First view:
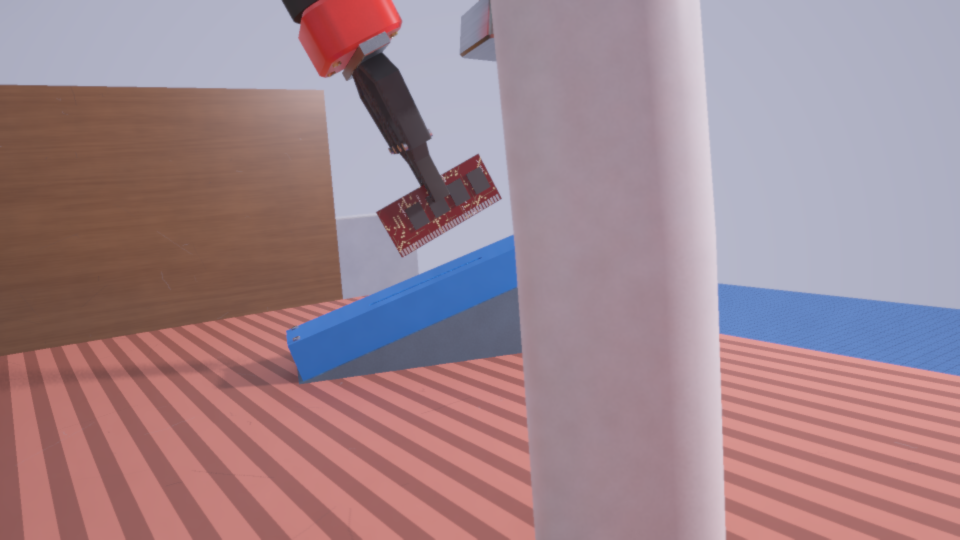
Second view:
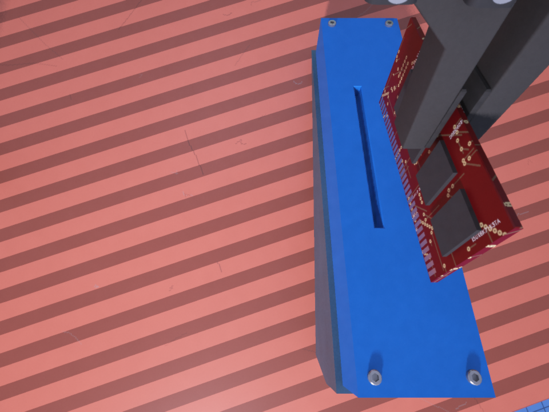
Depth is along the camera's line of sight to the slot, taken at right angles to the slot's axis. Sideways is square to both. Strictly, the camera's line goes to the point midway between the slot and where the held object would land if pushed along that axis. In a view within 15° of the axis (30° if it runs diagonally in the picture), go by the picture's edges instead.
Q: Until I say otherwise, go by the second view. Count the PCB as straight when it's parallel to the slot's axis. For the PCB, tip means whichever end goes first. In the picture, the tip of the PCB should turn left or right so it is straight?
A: left

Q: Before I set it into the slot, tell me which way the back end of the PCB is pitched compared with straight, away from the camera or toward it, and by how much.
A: Away from the camera by 7°

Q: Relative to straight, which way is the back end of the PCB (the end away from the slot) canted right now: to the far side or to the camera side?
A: Far side

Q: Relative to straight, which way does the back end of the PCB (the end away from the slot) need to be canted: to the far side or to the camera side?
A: Camera side

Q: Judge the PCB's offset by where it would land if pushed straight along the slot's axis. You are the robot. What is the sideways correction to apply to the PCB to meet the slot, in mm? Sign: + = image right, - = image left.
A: -15.5 mm

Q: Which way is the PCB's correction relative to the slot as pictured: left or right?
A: Left

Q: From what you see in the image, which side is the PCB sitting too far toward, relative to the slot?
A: The right

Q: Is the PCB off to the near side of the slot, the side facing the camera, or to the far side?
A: near

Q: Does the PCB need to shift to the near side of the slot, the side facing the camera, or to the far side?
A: far
